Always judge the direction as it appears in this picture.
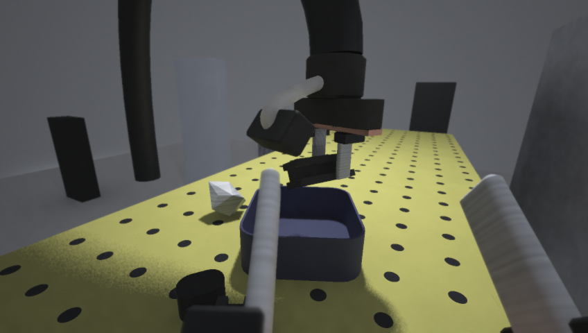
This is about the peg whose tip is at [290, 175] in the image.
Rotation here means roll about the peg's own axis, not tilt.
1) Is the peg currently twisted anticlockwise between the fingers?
yes

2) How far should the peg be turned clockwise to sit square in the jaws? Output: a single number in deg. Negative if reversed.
25

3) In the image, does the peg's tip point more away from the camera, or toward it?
toward
